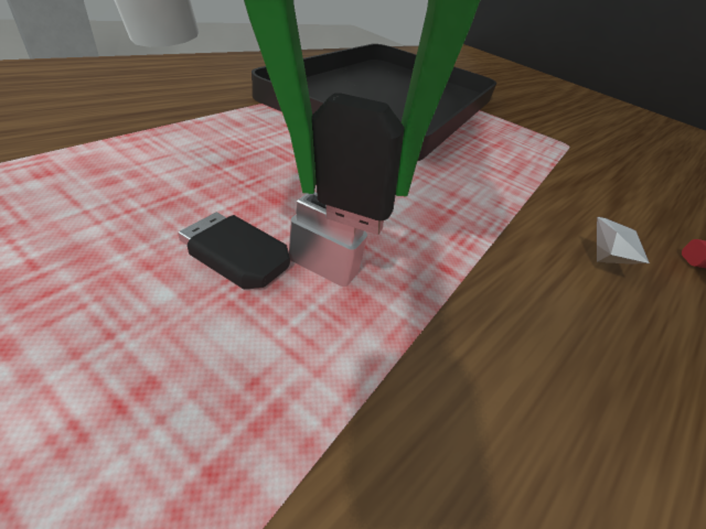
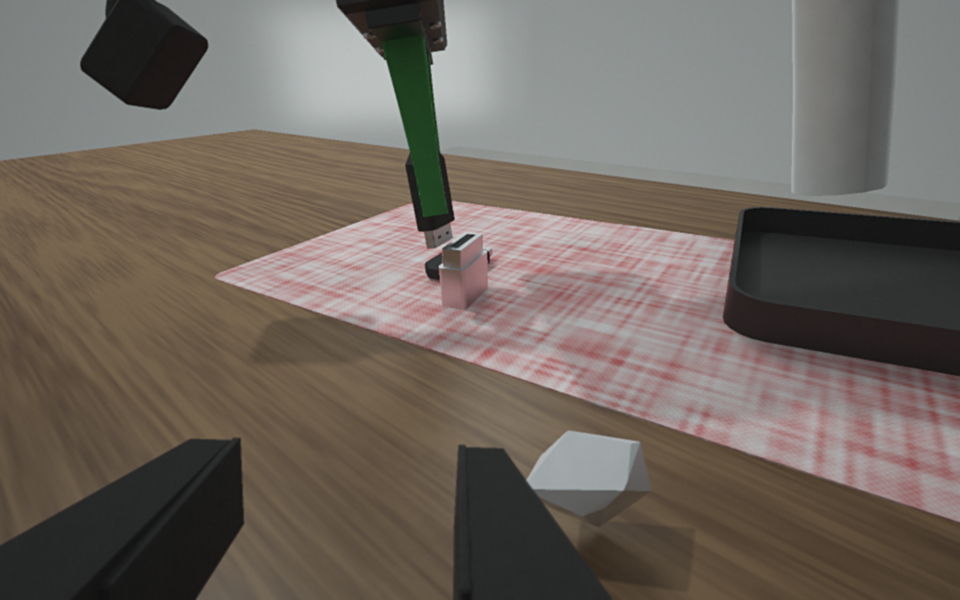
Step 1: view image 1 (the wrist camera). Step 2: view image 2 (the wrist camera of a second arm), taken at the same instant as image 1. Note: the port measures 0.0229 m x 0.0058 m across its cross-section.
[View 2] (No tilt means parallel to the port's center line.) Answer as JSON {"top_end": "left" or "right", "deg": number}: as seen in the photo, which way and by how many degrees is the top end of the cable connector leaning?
{"top_end": "left", "deg": 6}
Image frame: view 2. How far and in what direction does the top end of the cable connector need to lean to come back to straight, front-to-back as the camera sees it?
8° toward the camera
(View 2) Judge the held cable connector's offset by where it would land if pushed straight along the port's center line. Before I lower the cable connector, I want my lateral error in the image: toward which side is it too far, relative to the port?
The left.
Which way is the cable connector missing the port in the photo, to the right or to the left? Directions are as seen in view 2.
It's missing it to the left.
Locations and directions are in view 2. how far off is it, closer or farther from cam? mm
closer, 9 mm
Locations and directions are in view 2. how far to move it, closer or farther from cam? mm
farther, 9 mm
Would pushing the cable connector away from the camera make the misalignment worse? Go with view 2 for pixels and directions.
No
